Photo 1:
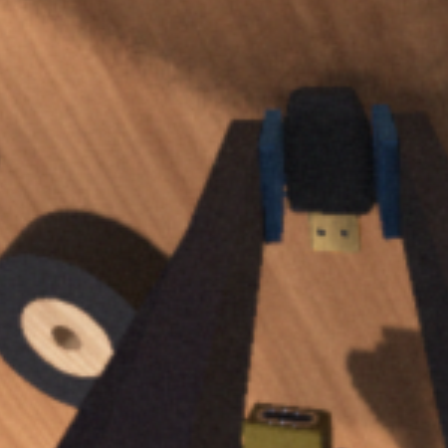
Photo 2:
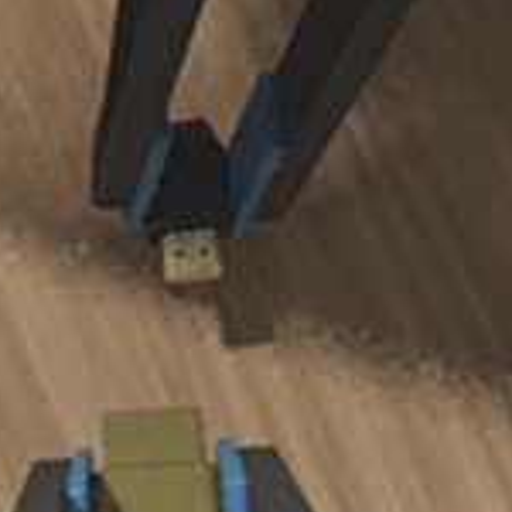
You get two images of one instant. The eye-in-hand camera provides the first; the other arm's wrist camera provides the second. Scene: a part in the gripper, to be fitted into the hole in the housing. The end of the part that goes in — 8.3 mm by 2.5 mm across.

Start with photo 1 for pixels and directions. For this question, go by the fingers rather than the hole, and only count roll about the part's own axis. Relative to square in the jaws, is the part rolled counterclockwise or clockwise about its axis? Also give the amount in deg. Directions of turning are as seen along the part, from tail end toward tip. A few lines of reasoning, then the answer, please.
Across its tip, its midline runs from [311, 247] to [362, 250]
Square in the fingers, that would run from [310, 251] to [363, 247]
So it's rolled about 17° clockwise
So: clockwise, 17°
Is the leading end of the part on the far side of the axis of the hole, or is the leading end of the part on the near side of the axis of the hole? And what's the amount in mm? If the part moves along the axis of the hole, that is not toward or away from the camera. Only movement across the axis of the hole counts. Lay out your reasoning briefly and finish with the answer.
Photo 1: tip at [336, 249], hole at [286, 416]
Photo 2: tip at [194, 276], hole at [151, 420]
Let g be the gap along the axis, d the offset away from photo 1's camera, and s the offset to the right in photo 1
s ≈ 9.1 mm
In photo 1 it looks 24.6 mm out along the axis: 0.86 g + 0.52 d - 0.02 s = 24.6
In photo 2 it looks 20.6 mm out along the axis: 0.9 g - 0.42 d - 0.12 s = 20.6
Solving: g = 26.2 mm, d = 4.4 mm
So: far side, 4.4 mm
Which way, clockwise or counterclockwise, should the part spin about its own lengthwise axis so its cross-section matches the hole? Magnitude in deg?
counterclockwise, 3°
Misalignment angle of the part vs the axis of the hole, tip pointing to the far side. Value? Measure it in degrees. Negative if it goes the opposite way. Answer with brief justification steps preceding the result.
Tip at [336, 249]
20 mm back along its center line: [325, 126]
If it were straight, that would be at [331, 124]
The difference has a component of 2.0 px to the near side
At about 1.74 px/mm, that's 2.0 / 1.74 = 1.1 mm
Its tail end leans asin(1.1 / 20) = 3° that way, so its tip points to the far side
So: 3
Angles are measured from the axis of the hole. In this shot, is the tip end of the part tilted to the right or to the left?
It's tilted to the right.
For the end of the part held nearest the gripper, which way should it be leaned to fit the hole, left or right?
right
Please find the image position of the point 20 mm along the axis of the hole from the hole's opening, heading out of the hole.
[279, 300]
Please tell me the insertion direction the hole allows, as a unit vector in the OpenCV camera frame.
[0.06, 0.96, 0.28]
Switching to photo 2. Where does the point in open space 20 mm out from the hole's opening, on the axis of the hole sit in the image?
[143, 291]
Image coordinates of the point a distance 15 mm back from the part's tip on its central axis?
[184, 188]
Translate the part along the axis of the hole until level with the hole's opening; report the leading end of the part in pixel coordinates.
[207, 438]
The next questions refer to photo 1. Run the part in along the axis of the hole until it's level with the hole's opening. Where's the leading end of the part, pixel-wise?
[343, 399]
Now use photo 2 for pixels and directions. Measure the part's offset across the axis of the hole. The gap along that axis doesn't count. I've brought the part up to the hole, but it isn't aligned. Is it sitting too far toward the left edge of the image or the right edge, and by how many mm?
The right edge, 7.3 mm
